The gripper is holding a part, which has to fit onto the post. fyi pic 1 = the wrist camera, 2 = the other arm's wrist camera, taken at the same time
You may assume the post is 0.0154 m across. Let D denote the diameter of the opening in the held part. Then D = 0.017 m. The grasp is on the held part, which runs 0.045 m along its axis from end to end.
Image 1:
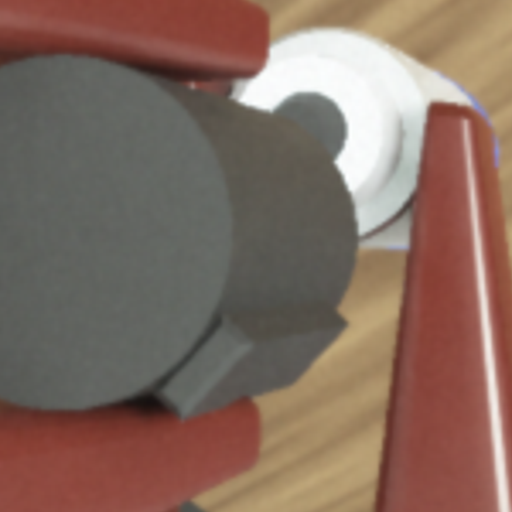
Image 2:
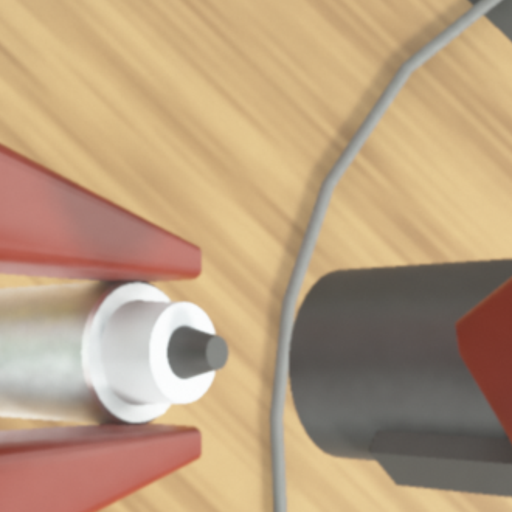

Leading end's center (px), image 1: (228, 236)
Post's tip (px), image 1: (294, 128)
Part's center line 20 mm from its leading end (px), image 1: (164, 234)
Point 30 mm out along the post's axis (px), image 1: (219, 107)
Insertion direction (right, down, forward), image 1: [0.22, 0.05, 0.98]
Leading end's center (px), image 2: (342, 363)
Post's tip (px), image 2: (217, 352)
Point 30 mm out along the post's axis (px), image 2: (418, 353)
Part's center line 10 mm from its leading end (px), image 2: (425, 364)
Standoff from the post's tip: 0.026 m
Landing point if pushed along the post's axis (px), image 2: (168, 361)
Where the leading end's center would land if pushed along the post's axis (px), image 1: (292, 237)
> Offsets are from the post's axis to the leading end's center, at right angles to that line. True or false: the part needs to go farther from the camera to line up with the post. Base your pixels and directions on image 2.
True
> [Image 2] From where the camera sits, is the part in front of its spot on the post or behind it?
in front
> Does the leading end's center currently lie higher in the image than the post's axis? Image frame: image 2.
No
